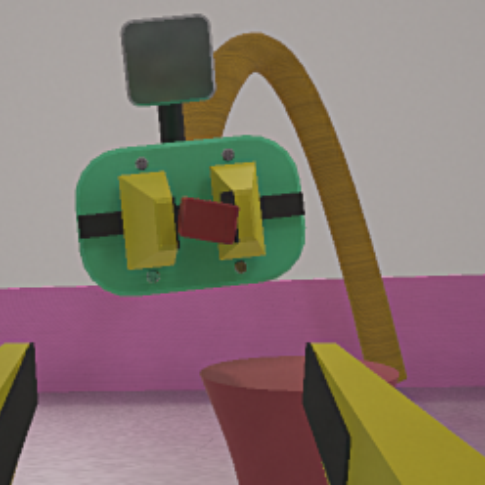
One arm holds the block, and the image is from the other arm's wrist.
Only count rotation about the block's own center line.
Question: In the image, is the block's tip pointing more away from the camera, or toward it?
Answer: Toward

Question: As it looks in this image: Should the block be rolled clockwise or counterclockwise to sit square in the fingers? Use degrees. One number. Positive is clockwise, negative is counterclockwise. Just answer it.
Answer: -16
